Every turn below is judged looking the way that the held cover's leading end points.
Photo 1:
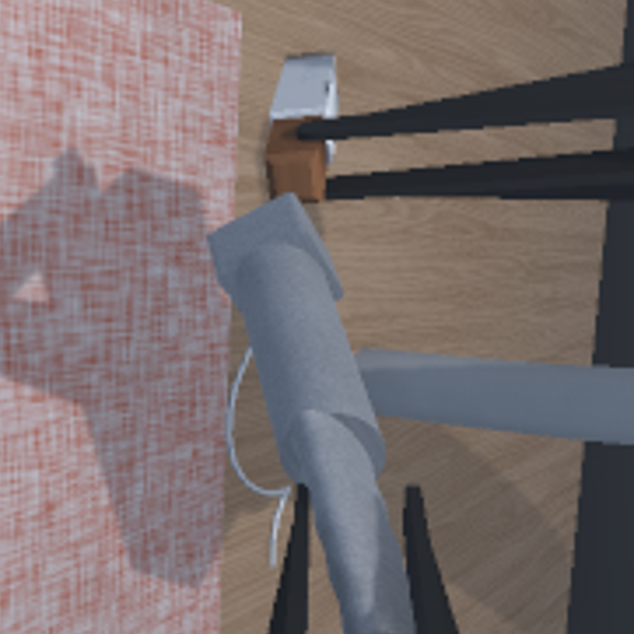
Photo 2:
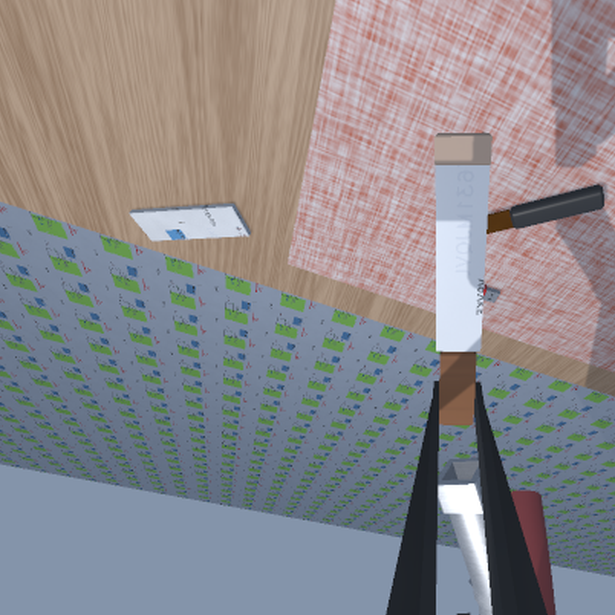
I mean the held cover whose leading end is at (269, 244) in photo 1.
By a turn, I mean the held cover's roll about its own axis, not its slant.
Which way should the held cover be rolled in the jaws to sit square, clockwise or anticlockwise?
clockwise
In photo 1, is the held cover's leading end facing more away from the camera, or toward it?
away
